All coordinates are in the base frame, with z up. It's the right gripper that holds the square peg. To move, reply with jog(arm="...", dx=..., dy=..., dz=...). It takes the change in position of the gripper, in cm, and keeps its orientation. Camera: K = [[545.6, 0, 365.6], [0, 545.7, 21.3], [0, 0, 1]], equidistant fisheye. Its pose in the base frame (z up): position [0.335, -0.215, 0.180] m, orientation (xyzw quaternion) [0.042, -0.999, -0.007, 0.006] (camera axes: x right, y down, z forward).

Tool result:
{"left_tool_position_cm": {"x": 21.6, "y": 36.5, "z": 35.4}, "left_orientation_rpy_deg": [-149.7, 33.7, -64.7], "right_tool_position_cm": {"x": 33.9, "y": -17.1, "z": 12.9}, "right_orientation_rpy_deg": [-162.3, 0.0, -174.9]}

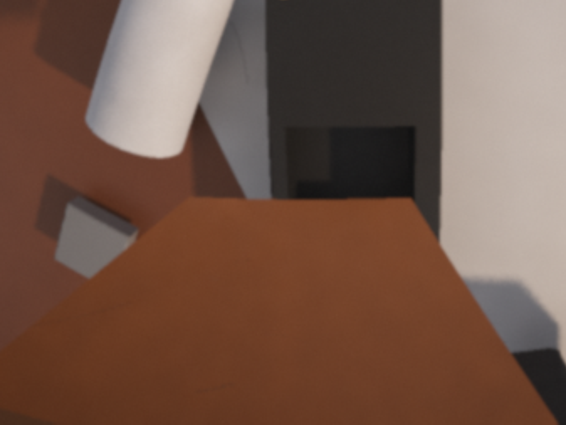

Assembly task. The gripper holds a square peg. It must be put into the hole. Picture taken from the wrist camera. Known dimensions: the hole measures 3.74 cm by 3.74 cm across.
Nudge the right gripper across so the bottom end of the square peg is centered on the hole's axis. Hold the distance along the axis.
jog(arm="right", dx=-0.8, dy=0.1, dz=0.0)
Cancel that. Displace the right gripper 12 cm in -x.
jog(arm="right", dx=-12.0, dy=0.0, dz=0.0)
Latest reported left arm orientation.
[-149.7, 33.7, -64.7]
